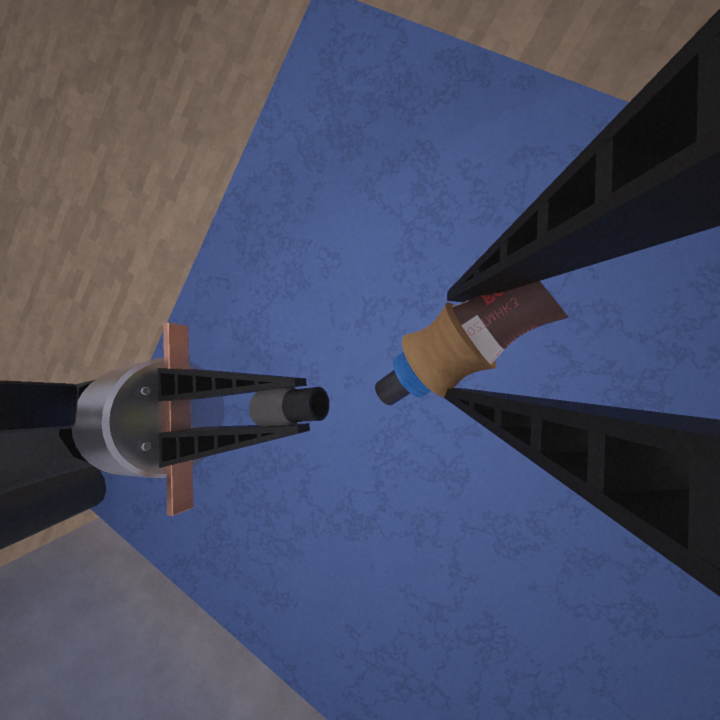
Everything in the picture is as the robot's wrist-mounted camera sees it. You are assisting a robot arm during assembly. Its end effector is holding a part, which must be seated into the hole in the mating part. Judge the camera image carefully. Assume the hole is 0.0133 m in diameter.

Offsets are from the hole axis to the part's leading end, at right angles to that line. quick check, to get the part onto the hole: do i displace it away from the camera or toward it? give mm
toward the camera, 8.3 mm
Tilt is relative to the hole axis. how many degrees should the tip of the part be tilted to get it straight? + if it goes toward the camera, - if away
+9.8°
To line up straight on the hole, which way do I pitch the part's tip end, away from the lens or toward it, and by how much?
Toward the lens, 9.8°
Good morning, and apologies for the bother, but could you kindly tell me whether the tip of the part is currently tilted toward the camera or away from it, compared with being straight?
Away
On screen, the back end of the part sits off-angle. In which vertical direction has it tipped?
Up
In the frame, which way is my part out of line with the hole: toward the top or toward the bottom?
top
